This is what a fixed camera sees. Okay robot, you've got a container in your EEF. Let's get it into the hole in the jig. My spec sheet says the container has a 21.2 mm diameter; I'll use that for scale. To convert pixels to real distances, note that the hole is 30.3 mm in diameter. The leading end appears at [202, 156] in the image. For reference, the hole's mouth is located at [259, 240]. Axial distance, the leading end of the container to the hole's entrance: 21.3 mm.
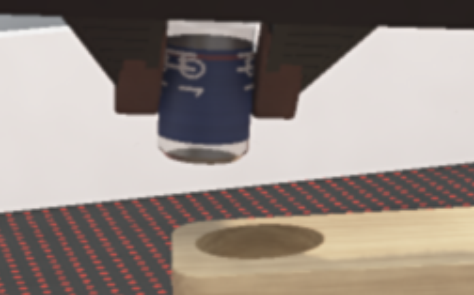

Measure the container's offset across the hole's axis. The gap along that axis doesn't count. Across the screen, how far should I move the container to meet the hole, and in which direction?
12.3 mm to the right
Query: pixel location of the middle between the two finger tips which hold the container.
[204, 100]
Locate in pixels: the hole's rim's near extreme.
[261, 258]
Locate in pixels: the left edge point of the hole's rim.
[195, 243]
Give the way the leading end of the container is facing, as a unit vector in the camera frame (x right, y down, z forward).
[-0.04, 0.97, 0.25]
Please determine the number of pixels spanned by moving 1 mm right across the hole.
4.3
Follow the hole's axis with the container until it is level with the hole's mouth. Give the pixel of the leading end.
[207, 245]
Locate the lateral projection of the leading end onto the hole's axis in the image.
[255, 151]
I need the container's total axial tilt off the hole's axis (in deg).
6°
